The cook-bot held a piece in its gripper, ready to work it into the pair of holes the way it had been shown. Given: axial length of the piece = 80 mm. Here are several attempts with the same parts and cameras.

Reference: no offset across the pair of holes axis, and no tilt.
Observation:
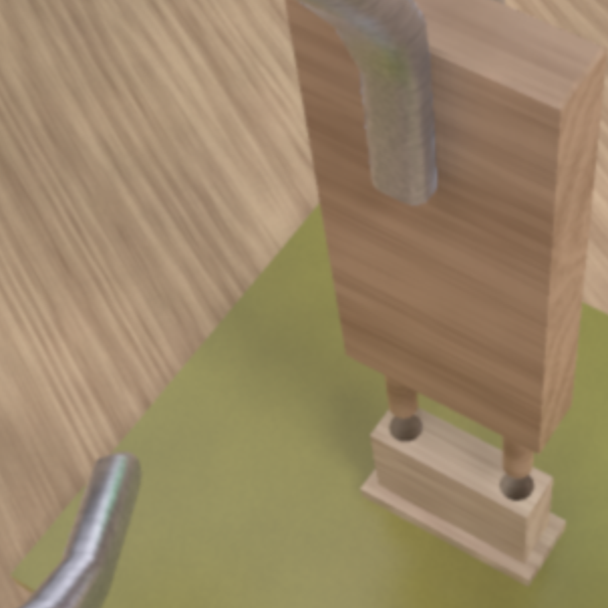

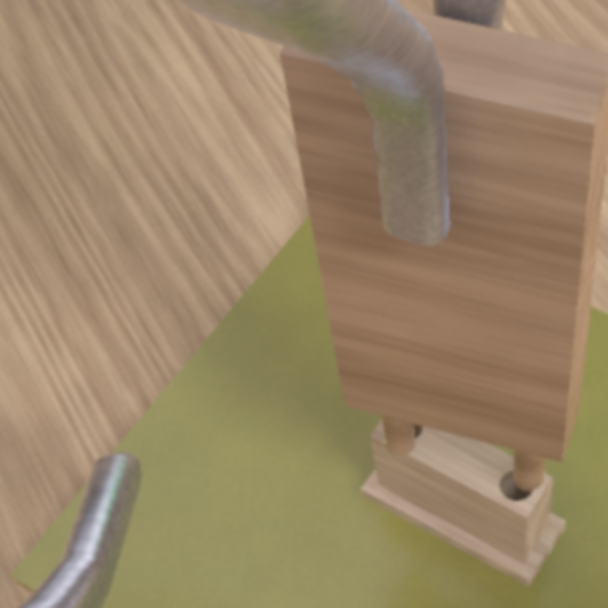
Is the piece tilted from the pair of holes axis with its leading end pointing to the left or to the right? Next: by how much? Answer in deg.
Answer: 0.0 deg
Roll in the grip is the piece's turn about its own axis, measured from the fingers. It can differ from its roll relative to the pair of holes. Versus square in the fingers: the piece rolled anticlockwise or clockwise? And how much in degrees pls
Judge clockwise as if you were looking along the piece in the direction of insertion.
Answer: Anticlockwise, 5.8 deg
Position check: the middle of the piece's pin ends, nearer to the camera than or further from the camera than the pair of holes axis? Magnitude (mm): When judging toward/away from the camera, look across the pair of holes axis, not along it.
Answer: Nearer, 3.4 mm
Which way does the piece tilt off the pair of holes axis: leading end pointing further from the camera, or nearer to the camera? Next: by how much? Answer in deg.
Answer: 0.0 deg
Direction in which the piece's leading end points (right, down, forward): [0.00, 0.48, 0.88]

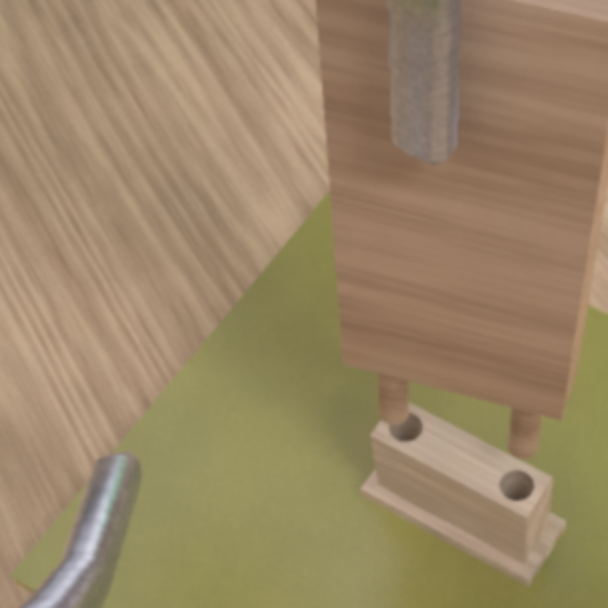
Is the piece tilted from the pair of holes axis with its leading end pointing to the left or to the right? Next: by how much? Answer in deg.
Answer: Left, 2.8 deg
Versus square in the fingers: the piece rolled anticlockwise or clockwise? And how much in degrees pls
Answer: Anticlockwise, 14.7 deg
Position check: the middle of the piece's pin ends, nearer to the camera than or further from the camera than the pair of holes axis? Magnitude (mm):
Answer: 0.0 mm
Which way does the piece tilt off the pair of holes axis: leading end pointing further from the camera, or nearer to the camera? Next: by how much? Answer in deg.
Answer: Nearer, 4.3 deg
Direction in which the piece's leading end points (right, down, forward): [-0.04, 0.54, 0.84]

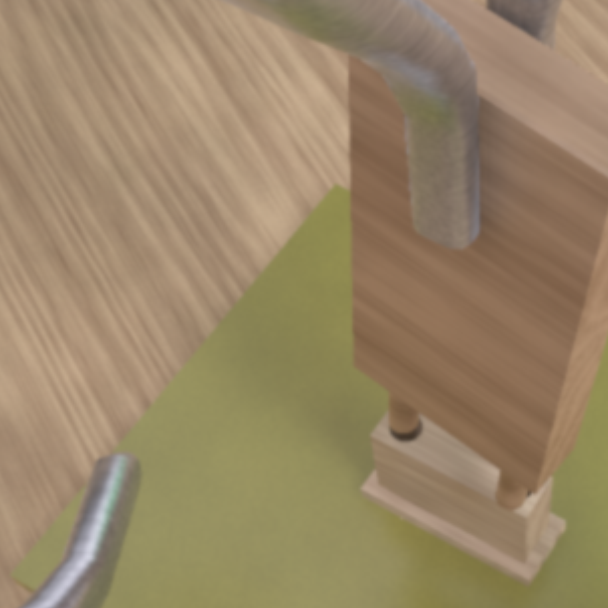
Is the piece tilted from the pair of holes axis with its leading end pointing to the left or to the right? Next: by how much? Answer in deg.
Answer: Left, 4.6 deg
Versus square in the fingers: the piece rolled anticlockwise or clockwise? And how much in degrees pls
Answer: Clockwise, 6.1 deg
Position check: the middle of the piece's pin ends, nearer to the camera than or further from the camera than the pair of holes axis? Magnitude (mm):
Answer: Nearer, 4.0 mm
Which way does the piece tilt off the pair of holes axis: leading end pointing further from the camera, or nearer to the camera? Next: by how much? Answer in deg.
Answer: Further, 1.9 deg
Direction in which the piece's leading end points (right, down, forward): [-0.08, 0.45, 0.89]

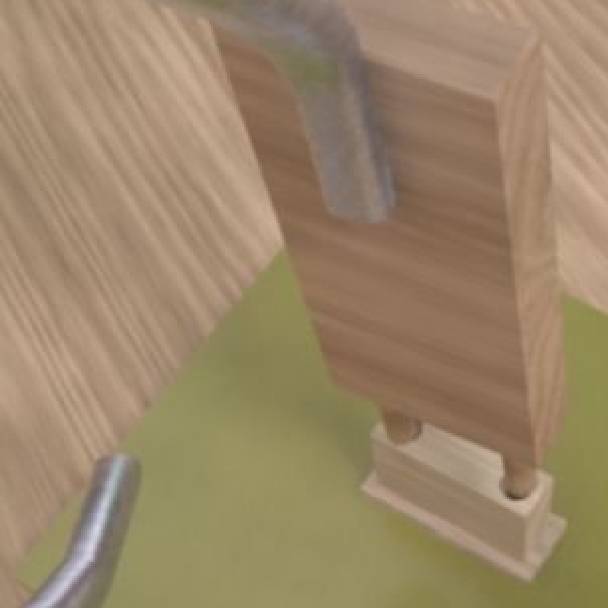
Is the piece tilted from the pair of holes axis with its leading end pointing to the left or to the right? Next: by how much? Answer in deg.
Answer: Right, 4.8 deg
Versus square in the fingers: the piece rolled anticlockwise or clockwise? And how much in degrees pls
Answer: Clockwise, 8.7 deg
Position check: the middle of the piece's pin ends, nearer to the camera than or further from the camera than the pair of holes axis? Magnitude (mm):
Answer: Nearer, 5.9 mm
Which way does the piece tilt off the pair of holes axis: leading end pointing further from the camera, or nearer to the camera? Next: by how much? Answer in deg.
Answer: Nearer, 1.5 deg
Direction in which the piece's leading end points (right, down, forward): [0.09, 0.50, 0.86]

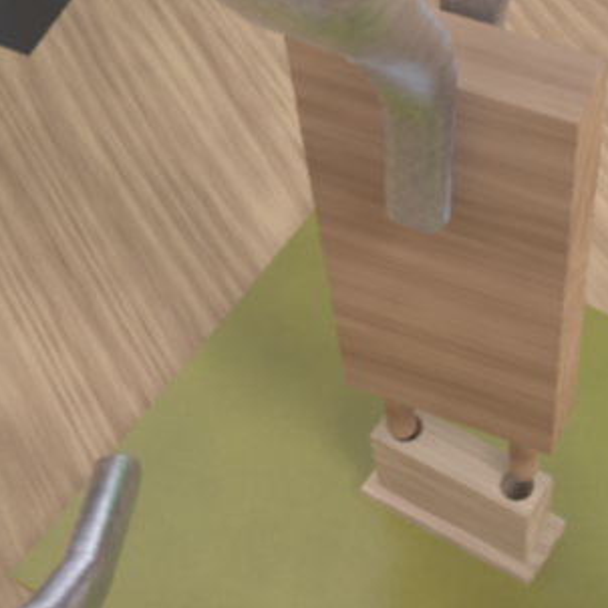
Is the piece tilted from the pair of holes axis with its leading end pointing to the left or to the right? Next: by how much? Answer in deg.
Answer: 0.0 deg
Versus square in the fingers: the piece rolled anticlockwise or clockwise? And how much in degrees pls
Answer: 0.0 deg
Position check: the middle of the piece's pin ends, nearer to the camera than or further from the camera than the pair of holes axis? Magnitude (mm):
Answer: Further, 0.2 mm
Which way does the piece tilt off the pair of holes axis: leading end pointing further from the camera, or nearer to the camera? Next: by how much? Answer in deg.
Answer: 0.0 deg
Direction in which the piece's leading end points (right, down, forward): [0.00, 0.48, 0.88]

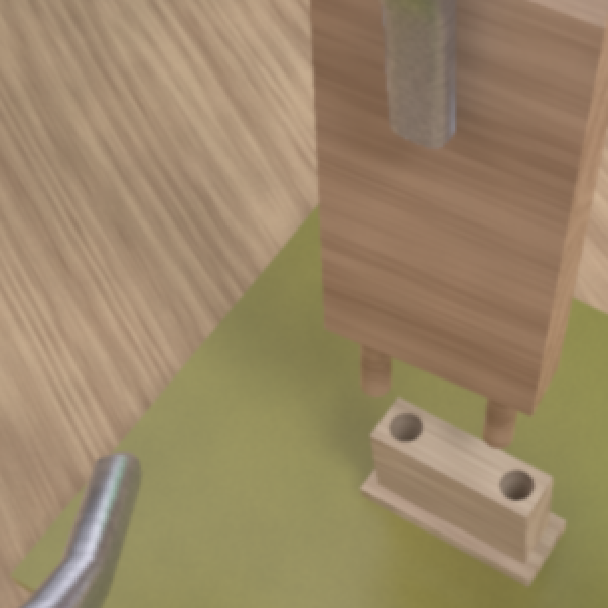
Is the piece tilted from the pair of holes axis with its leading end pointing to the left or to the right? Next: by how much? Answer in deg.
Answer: Left, 4.6 deg
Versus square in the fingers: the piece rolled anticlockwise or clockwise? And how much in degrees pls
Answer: Anticlockwise, 1.1 deg
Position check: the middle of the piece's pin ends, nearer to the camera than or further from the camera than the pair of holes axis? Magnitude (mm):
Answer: Further, 2.1 mm
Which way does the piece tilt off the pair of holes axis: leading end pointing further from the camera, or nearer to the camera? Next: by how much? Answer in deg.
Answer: Nearer, 2.4 deg
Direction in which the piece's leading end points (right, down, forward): [-0.07, 0.52, 0.85]
